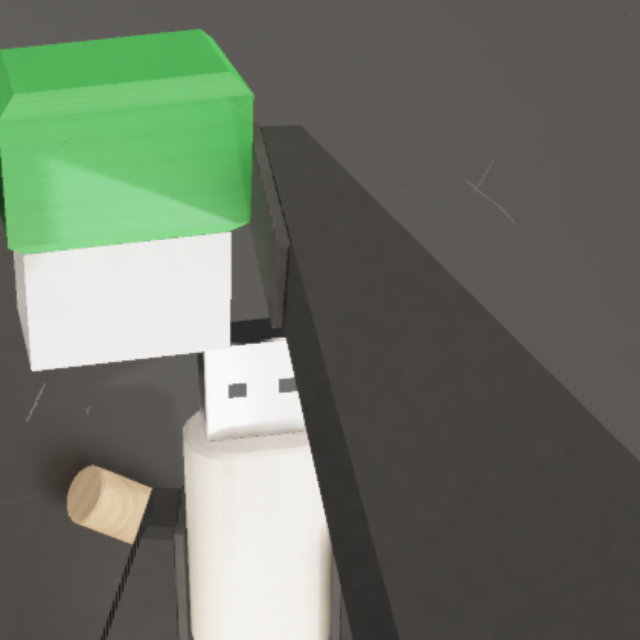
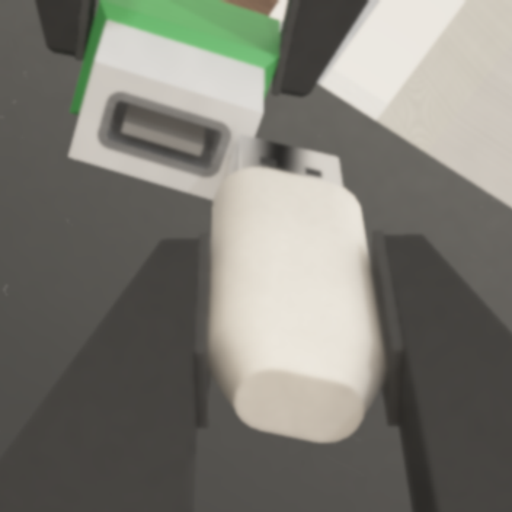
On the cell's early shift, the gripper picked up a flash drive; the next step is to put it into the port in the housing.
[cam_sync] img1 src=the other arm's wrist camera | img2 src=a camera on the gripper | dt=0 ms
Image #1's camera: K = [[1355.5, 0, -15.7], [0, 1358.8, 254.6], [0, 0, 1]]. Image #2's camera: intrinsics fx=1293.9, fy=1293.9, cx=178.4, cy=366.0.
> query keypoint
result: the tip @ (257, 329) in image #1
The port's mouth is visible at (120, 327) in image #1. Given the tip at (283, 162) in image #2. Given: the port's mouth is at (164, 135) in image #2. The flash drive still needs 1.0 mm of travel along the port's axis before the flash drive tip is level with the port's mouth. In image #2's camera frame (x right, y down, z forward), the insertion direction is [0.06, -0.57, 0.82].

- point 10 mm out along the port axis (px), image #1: (122, 408)
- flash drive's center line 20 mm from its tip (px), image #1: (259, 484)
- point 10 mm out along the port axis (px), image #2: (157, 174)
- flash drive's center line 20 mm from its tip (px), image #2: (289, 249)
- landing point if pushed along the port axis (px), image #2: (283, 158)
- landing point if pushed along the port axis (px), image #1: (257, 320)

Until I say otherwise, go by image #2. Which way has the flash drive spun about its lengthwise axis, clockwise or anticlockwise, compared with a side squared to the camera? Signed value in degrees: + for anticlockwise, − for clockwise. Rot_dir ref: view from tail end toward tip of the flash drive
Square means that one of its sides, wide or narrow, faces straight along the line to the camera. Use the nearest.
-19

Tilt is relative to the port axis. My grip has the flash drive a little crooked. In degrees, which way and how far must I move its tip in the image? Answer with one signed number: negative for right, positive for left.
-2°

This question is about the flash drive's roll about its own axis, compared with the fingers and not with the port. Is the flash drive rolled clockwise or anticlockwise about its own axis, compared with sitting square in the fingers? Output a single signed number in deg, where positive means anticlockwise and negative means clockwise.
-16

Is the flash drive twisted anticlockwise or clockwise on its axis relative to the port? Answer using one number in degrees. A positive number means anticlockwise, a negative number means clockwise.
3

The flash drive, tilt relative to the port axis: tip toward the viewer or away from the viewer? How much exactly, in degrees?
0°

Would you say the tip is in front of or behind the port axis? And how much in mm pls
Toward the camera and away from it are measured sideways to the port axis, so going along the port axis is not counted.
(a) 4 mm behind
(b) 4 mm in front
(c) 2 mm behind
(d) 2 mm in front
c

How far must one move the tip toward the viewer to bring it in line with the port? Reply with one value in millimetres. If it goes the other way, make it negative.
2

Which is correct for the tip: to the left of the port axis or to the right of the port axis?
right

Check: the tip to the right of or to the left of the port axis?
right
